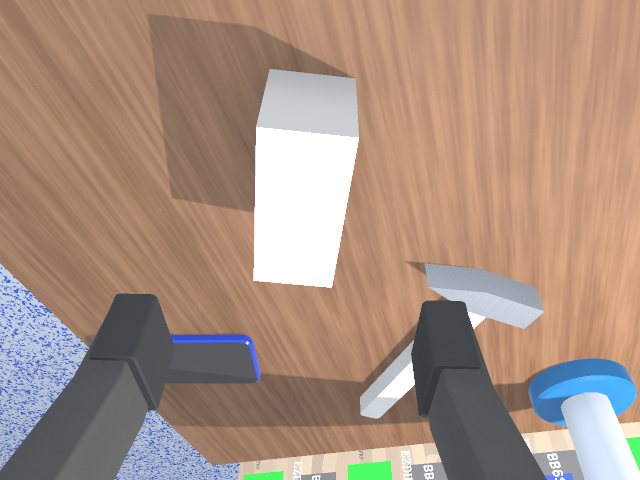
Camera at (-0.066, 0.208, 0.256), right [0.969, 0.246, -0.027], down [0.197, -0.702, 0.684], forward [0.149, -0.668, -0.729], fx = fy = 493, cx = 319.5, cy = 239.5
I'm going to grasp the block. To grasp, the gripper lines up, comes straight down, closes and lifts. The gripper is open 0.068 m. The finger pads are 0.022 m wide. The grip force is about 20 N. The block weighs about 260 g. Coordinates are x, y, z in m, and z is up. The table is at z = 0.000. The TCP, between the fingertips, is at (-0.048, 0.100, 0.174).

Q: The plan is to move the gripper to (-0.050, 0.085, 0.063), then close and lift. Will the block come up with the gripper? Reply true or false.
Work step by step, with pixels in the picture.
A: Open fingertips: (223, 148) and (371, 150)
Their height above the table: 0.063 m
Way in: clear.
Between the pads: nothing. They close 0.003 m short of it.
Answer: false
